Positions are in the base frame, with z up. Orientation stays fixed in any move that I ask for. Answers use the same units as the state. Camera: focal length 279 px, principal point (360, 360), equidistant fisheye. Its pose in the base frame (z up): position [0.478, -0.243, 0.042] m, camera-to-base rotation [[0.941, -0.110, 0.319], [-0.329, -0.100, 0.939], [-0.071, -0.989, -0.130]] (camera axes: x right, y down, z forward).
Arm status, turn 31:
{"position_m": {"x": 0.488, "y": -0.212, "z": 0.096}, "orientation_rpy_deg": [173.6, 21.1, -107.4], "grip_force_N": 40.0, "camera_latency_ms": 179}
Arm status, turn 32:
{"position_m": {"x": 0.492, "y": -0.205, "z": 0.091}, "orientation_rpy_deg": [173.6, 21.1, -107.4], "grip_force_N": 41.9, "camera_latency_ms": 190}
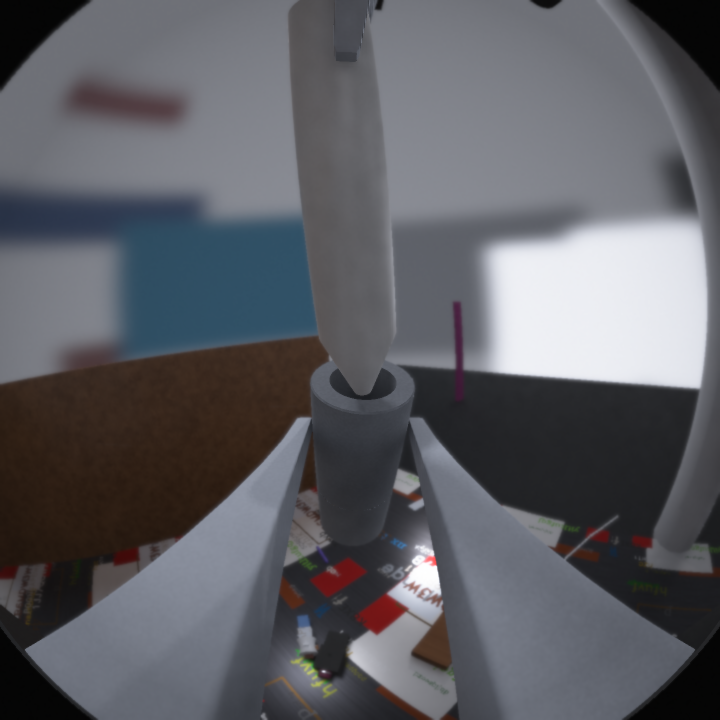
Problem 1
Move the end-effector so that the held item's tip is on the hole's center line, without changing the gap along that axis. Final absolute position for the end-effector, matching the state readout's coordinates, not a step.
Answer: {"x": 0.494, "y": -0.200, "z": 0.093}
